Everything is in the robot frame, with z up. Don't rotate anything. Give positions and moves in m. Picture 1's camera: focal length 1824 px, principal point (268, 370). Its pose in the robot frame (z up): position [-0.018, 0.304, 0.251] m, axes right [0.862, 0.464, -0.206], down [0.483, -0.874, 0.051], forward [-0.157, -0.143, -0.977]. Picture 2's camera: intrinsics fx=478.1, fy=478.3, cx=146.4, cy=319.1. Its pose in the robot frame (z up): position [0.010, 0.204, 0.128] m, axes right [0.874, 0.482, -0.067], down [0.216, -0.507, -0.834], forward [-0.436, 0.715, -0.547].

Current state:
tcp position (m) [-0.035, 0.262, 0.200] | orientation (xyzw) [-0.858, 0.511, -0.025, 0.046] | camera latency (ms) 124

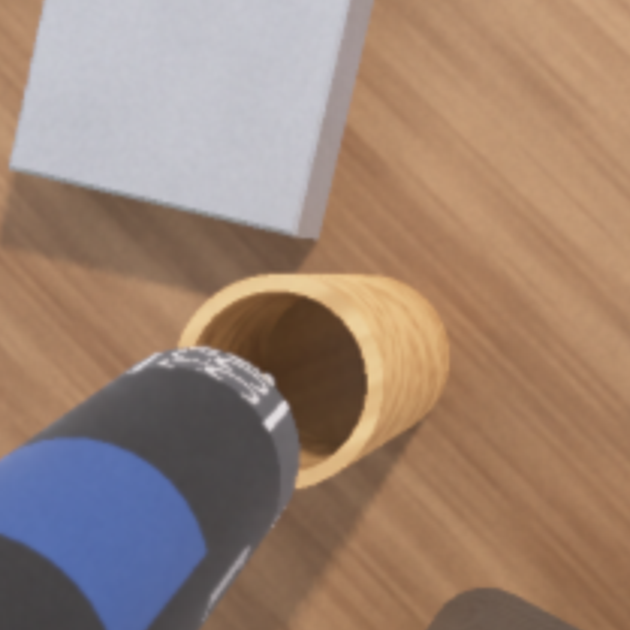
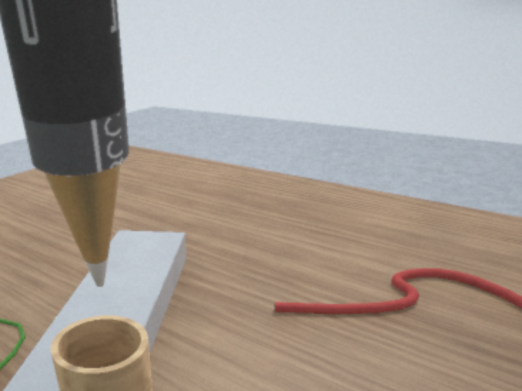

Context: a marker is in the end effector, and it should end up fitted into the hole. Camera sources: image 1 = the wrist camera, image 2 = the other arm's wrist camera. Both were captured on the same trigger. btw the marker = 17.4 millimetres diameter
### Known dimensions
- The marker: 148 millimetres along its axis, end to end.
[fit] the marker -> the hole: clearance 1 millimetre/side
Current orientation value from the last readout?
[-0.858, 0.511, -0.025, 0.046]

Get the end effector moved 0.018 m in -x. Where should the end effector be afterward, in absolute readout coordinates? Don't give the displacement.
[-0.053, 0.262, 0.200]

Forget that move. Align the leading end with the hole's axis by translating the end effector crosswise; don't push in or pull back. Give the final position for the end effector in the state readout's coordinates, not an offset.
[-0.036, 0.260, 0.200]
